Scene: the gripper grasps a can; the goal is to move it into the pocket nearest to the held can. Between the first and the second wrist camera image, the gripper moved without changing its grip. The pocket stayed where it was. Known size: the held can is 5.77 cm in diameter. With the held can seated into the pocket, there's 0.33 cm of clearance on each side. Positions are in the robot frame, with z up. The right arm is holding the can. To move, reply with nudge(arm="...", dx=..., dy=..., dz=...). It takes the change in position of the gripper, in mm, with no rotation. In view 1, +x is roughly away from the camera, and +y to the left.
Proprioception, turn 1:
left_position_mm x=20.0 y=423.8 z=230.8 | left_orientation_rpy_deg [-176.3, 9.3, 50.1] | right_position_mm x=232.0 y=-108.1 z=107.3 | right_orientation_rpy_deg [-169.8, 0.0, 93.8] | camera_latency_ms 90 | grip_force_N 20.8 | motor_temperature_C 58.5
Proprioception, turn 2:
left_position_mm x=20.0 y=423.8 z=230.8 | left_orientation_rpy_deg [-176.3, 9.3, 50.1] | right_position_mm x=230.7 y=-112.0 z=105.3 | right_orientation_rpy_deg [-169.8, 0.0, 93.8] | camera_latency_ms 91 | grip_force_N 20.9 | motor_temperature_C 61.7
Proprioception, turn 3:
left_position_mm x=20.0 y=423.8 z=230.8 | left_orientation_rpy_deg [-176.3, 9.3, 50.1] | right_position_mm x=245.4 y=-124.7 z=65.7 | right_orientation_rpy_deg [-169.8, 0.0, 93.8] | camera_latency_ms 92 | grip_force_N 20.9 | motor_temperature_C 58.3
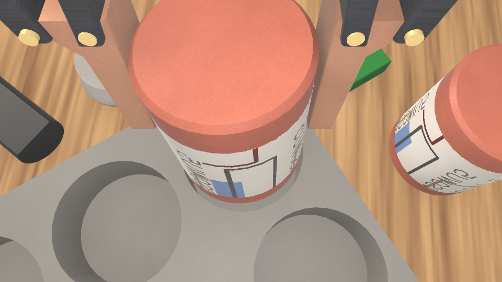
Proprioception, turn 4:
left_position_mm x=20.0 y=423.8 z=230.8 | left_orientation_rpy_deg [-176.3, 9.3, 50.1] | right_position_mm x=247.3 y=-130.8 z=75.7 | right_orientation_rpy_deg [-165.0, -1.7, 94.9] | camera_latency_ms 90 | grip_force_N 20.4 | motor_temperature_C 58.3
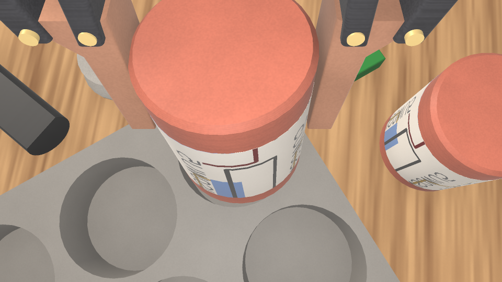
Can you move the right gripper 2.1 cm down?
nudge(arm="right", dx=0.0, dy=0.0, dz=-21.0)
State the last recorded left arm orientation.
[-176.3, 9.3, 50.1]
